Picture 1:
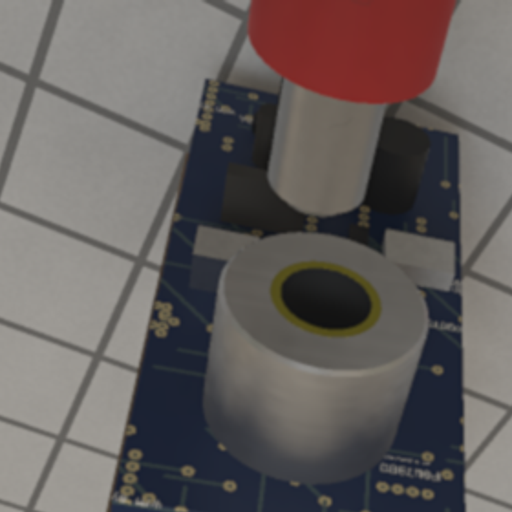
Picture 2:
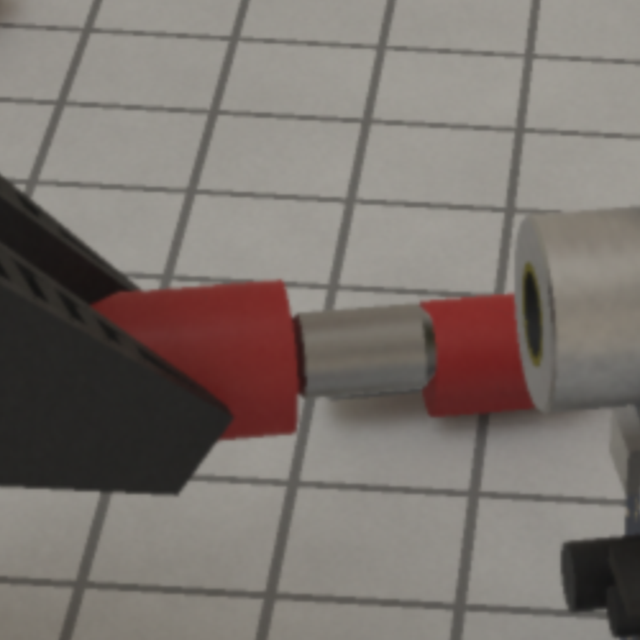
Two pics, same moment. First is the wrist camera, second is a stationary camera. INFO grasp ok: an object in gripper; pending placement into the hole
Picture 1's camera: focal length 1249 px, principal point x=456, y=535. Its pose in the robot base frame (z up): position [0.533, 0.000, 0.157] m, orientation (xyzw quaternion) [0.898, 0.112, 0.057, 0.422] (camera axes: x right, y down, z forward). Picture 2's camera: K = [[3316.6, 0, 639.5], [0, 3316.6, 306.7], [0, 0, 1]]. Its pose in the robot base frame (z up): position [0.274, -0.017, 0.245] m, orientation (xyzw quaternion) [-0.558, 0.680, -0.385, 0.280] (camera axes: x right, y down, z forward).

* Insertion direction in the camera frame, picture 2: [0.97, -0.08, 0.21]
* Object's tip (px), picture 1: x=314, y=194
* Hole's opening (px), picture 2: x=532, y=314
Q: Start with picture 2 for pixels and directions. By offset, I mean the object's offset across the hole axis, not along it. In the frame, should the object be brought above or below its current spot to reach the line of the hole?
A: Above
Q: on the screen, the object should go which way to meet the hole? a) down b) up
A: b
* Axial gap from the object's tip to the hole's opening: 10.6 mm
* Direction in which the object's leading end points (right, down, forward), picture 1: [-0.25, 0.62, 0.75]
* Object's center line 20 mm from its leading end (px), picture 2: x=225, y=362
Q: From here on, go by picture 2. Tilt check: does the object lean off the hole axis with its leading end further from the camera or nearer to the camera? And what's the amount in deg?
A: 0°
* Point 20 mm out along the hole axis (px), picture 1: x=368, y=110
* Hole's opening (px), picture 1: x=326, y=298
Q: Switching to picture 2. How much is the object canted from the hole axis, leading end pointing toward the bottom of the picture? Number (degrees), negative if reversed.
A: 0
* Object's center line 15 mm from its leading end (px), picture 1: x=346, y=35
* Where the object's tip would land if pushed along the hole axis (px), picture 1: x=295, y=288
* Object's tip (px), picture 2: x=431, y=344
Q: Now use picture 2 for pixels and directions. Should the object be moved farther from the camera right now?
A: Yes
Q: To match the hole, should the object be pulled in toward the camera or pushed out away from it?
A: Pushed out
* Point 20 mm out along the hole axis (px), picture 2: x=330, y=331
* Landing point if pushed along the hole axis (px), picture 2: x=538, y=335
